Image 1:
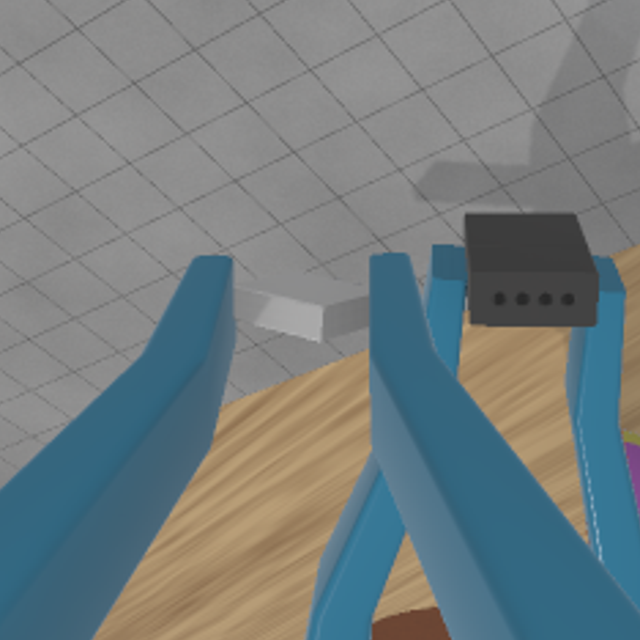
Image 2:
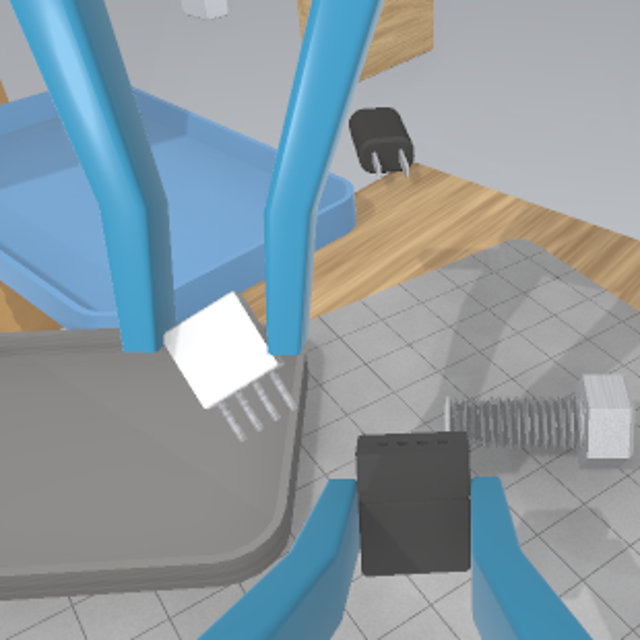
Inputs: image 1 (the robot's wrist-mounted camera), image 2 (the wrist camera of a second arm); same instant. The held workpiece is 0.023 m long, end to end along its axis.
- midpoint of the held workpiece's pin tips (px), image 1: [368, 288]
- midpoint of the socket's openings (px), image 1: [534, 299]
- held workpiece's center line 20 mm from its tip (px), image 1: [287, 309]
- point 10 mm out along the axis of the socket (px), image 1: [541, 332]
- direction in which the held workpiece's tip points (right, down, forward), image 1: [0.51, 0.05, 0.86]
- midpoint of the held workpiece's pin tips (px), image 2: [269, 424]
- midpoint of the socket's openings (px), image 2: [412, 442]
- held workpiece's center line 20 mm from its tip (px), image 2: [209, 328]
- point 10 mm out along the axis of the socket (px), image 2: [411, 388]
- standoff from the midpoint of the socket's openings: 3.2 mm
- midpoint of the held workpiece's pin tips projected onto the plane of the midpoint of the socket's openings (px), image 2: [270, 441]
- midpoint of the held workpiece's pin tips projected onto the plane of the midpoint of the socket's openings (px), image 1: [369, 279]

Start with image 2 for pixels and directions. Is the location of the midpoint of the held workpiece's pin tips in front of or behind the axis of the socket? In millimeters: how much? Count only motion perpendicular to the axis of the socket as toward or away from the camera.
behind, 5.6 mm

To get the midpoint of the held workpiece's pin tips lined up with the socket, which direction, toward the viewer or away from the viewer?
toward

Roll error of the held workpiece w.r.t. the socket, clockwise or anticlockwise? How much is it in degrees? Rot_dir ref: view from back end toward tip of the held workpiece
clockwise, 1°

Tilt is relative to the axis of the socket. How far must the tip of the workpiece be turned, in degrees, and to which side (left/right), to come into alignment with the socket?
28 degrees, left

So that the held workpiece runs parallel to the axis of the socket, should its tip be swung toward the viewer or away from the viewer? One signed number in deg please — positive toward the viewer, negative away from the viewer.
-20

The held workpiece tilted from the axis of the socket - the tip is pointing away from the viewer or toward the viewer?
toward

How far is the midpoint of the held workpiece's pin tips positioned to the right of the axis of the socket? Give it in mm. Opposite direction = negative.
-24.7

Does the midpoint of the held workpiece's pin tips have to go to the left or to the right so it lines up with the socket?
right

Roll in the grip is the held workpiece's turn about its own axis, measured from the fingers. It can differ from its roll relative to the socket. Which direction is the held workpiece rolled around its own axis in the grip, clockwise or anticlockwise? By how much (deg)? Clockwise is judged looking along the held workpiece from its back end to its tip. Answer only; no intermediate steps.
clockwise, 7°
